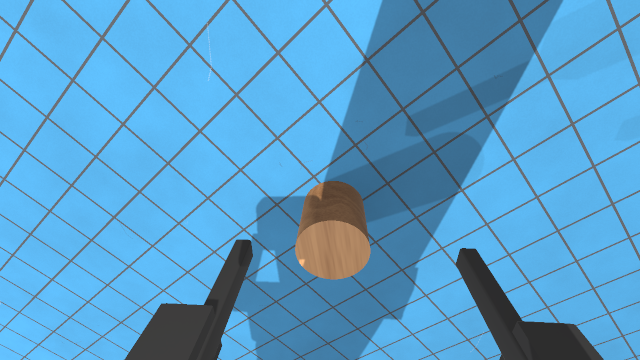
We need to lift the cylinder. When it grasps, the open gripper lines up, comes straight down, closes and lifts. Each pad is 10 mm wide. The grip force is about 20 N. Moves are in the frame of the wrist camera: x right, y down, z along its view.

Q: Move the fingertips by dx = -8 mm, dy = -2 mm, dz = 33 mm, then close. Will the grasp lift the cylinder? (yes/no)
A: yes

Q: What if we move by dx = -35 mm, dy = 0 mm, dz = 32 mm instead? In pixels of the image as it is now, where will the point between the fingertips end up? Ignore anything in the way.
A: (286, 238)

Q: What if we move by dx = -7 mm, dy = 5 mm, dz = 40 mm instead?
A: (333, 243)

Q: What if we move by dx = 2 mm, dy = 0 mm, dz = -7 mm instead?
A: (359, 256)

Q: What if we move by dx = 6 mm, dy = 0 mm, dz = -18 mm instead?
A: (373, 263)

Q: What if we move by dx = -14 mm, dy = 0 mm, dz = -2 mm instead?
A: (322, 253)

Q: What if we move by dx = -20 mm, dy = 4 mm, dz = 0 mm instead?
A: (308, 261)
